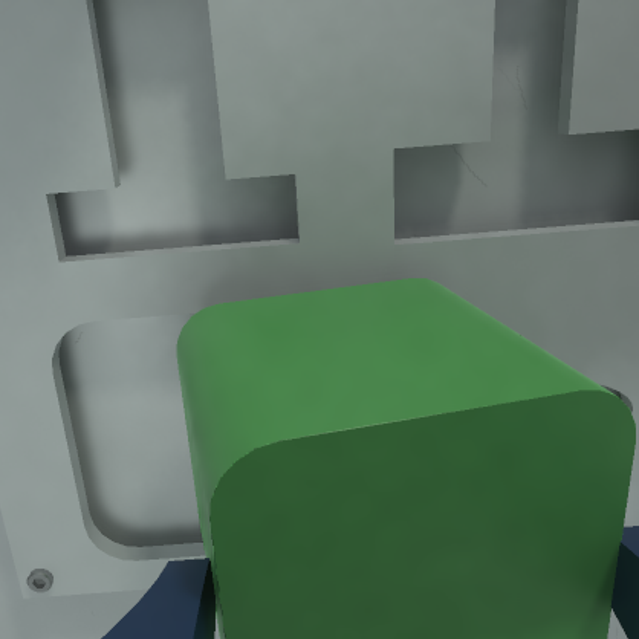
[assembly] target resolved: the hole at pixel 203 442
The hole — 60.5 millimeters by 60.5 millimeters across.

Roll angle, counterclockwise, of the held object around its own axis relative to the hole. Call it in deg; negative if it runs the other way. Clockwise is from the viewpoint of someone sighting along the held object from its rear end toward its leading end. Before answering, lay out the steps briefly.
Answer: Across its leading end, its midline runs from [188, 443] to [452, 400]
Matched to the hole, that would run from [188, 443] to [452, 400]
So it's rolled about 0°
Final answer: 0

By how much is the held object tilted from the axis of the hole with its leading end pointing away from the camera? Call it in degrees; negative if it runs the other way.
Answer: -1

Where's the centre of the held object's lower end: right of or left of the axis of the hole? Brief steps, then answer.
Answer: Leading end at [324, 421], hole at [203, 442]
Gap along the axis ≈ 7.9 mm
Pushed straight in, it lands at [321, 405]
Its miss has a component of 118.5 px right
Scale that way ≈ 4.51 px/mm
Offset = 118.5 / 4.51 = 26.3 mm
Final answer: Right

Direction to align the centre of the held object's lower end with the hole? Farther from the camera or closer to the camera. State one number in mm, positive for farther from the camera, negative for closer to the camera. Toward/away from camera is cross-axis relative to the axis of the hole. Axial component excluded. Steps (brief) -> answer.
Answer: Leading end at [324, 421], hole at [203, 442]
Gap along the axis ≈ 7.9 mm
Pushed straight in, it lands at [321, 405]
Its miss has a component of 37.0 px closer to the camera
Scale that way ≈ 4.06 px/mm
Offset = 37.0 / 4.06 = 9.1 mm
Final answer: 9.1

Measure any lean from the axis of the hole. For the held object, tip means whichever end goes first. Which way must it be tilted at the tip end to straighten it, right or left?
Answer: right

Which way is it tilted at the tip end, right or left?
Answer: left

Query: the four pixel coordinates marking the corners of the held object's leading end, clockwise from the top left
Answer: [170, 309], [456, 272], [449, 510], [204, 558]

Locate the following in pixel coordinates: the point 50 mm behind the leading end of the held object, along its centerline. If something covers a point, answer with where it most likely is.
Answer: [418, 577]

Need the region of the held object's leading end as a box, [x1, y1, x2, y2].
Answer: [170, 272, 456, 558]

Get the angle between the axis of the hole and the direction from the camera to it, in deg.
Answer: 28°

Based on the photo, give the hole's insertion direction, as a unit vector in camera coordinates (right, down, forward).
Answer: [-0.02, -0.35, 0.93]

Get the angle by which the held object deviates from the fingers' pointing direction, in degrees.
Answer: 11°

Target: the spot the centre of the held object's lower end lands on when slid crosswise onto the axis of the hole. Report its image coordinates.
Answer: [200, 460]
